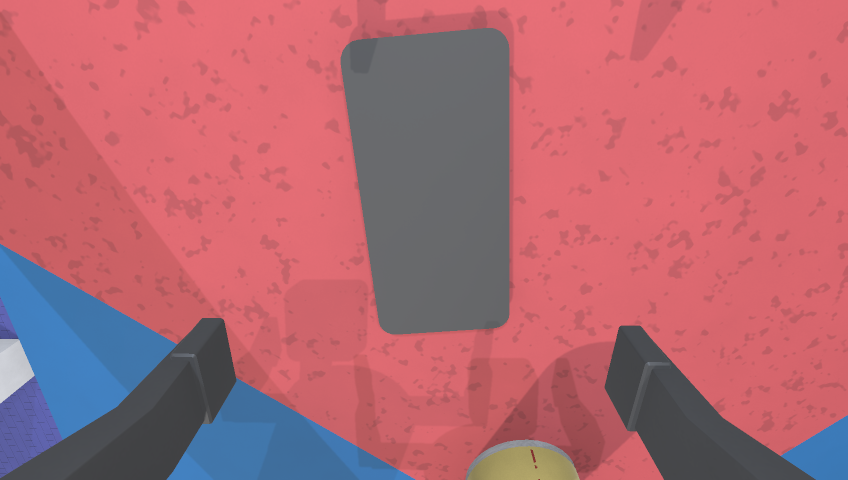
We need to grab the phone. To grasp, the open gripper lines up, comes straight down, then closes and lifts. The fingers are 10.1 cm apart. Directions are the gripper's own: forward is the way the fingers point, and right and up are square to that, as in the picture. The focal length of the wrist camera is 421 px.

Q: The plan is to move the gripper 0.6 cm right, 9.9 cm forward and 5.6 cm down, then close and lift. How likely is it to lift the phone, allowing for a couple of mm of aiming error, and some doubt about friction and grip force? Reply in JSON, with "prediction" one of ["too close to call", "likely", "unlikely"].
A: {"prediction": "too close to call"}
